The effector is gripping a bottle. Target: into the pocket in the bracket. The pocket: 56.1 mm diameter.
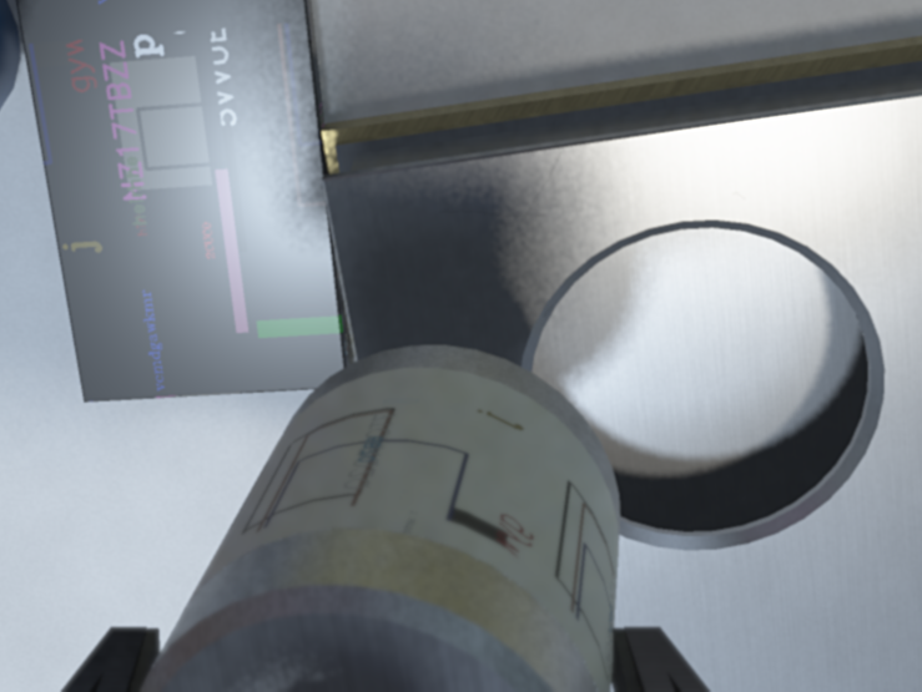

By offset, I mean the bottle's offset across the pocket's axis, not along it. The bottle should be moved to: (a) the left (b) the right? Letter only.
b

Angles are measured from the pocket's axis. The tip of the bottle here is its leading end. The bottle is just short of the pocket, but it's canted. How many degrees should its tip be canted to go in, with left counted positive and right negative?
+6°
